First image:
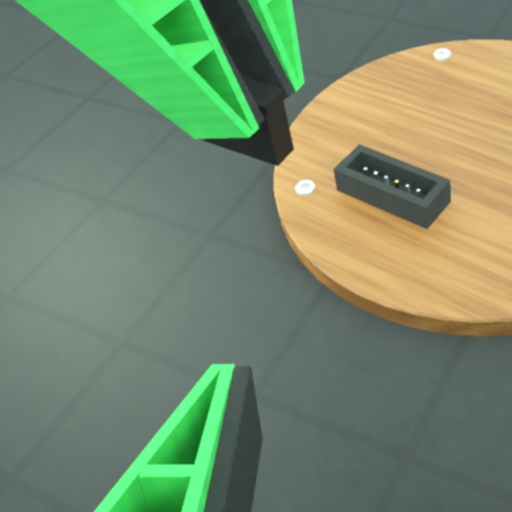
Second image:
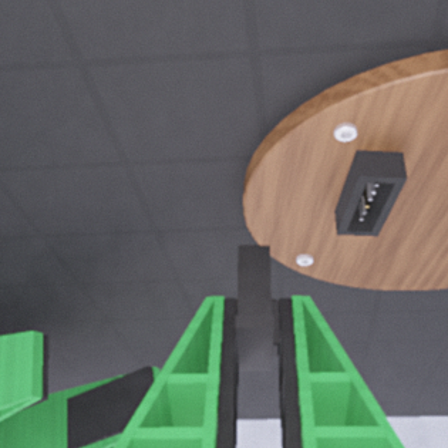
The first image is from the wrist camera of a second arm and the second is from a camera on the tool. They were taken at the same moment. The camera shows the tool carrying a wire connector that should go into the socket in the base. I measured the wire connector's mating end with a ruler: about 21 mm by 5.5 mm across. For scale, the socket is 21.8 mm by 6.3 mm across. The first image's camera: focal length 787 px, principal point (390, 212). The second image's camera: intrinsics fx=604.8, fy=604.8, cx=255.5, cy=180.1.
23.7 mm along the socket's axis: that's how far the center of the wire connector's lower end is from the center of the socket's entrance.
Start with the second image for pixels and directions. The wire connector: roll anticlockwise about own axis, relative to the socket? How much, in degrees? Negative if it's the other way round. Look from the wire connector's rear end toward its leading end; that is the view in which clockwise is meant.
+5
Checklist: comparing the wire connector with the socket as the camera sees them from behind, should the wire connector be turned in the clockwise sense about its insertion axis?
Yes
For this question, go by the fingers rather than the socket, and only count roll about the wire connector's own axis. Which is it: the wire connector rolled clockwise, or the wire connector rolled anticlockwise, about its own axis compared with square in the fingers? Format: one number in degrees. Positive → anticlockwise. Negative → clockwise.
0
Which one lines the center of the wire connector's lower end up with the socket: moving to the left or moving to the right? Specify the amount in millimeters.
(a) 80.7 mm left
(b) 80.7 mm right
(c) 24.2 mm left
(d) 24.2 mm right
d
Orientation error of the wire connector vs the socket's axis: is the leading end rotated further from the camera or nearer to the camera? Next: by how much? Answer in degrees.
further, 1°
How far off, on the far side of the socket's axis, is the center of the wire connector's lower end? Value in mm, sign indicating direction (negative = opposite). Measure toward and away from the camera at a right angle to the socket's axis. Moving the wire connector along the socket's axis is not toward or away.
-19.9
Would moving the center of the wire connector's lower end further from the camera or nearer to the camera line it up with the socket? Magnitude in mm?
further, 19.9 mm
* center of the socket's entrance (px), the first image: (390, 174)
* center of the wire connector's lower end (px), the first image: (243, 144)
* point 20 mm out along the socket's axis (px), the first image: (383, 106)
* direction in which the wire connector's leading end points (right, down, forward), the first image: [0.08, 0.70, 0.70]
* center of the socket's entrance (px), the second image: (369, 208)
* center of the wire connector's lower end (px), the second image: (254, 271)
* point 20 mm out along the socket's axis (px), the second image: (379, 289)
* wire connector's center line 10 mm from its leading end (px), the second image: (254, 323)
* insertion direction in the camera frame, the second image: [0.00, -0.83, 0.55]
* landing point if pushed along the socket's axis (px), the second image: (254, 166)
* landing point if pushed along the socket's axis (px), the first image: (266, 225)
